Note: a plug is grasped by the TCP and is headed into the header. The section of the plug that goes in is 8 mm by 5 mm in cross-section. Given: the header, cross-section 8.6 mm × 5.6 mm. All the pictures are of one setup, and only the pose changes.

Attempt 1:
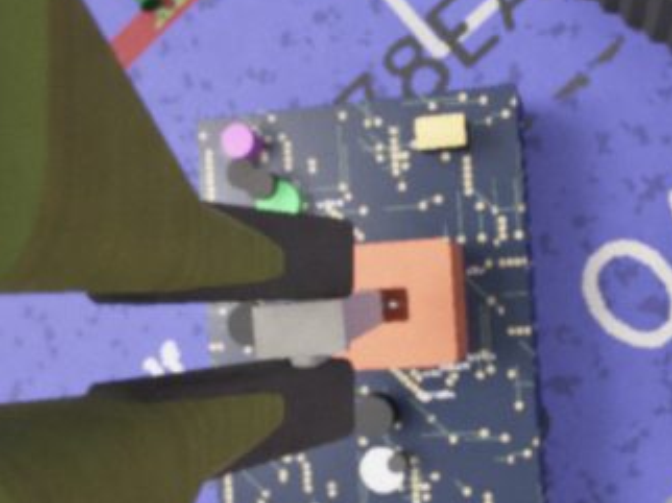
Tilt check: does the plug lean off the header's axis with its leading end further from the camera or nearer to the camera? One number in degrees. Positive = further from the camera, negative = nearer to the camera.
5
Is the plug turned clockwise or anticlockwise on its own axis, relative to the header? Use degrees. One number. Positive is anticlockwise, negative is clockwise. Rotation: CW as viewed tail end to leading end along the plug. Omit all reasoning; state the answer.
1
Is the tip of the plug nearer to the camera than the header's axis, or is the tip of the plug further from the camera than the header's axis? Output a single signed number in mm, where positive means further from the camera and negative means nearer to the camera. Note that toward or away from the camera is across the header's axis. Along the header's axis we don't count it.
0

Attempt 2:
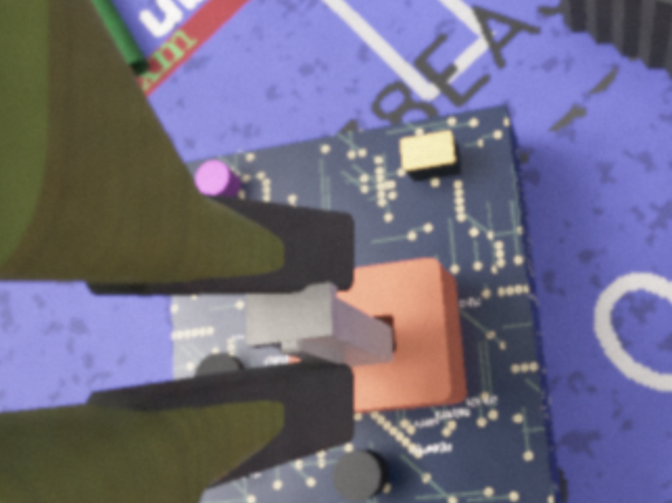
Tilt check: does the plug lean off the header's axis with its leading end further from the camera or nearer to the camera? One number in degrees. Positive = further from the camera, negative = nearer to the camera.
-1
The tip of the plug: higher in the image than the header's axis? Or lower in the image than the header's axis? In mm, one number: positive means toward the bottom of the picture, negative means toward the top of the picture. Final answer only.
1
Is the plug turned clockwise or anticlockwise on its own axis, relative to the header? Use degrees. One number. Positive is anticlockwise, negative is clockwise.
0
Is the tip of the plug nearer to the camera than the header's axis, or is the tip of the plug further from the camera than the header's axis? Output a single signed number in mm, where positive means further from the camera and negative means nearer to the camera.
-1

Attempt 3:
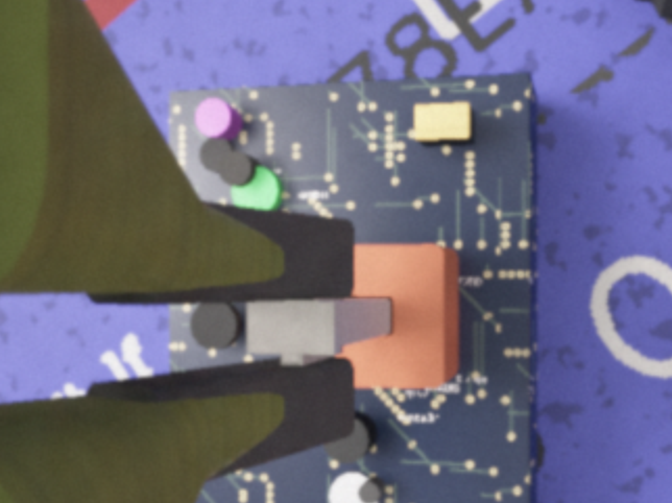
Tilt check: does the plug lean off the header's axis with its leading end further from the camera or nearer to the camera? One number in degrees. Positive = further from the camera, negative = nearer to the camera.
0
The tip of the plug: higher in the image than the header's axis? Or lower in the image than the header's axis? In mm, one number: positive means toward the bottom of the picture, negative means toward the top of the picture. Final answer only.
0
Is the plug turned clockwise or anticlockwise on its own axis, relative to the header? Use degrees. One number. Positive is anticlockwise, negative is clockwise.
0
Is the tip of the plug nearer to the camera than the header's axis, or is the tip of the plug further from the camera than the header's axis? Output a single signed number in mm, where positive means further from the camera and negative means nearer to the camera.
0
